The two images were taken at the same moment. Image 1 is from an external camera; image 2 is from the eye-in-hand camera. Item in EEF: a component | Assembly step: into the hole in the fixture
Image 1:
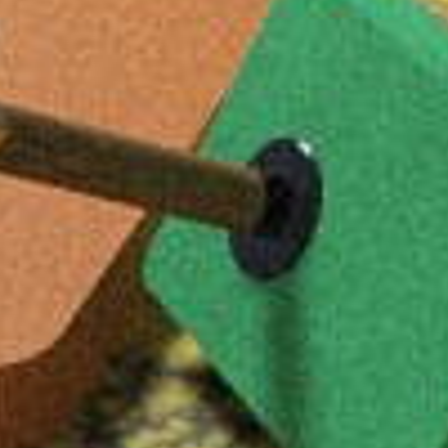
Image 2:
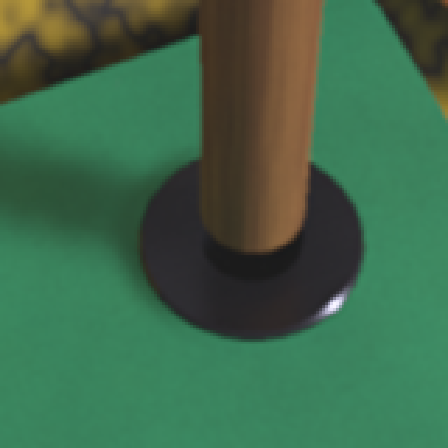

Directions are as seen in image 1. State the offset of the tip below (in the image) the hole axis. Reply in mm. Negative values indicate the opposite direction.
0.1

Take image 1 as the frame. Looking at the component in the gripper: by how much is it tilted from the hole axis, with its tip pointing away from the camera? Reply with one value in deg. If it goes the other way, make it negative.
0

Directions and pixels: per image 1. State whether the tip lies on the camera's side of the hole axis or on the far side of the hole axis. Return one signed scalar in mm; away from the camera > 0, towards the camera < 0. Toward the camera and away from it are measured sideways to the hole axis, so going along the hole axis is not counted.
-0.1
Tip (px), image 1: (245, 201)
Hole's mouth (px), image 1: (270, 207)
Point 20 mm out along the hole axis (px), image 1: (178, 182)
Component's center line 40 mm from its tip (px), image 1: (51, 150)
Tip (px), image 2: (252, 208)
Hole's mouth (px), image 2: (252, 237)
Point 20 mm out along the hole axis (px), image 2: (256, 124)
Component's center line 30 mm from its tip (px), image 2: (260, 16)
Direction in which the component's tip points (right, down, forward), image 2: [-0.02, 0.41, 0.91]
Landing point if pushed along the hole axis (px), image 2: (251, 237)
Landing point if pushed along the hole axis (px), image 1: (271, 208)
